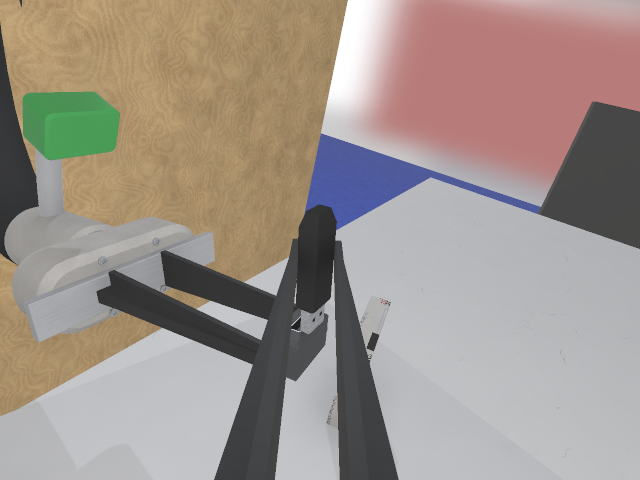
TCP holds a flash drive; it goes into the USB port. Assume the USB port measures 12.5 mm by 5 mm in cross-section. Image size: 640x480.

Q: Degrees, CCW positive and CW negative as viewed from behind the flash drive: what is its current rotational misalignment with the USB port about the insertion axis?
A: -6°

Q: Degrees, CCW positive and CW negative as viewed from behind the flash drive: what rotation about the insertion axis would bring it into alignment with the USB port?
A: 6°

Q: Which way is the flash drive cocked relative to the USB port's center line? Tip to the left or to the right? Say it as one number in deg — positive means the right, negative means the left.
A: 1

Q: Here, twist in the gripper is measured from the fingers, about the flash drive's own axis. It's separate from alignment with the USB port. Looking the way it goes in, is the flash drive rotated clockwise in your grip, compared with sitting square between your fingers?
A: Yes

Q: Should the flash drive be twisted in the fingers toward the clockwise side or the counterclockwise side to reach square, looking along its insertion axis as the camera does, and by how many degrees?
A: the counterclockwise side, 31 degrees

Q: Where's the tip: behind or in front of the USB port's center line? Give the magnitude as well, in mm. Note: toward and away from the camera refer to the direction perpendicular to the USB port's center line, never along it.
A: in front, 2.1 mm

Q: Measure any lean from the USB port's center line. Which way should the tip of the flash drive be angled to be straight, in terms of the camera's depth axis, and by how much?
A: Toward the camera, 2°

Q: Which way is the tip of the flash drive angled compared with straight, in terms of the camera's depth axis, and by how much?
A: Away from the camera, 2°
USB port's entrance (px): (301, 322)
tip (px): (312, 325)
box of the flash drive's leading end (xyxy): [300, 317, 323, 334]
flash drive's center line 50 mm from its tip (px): (318, 218)
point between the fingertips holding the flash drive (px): (316, 247)
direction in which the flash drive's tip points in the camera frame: [-0.06, 0.89, 0.44]
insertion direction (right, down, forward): [-0.08, 0.91, 0.41]
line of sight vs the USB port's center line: 55°

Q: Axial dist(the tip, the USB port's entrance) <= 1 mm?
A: yes
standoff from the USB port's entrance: 0.4 mm
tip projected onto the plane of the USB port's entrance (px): (312, 326)
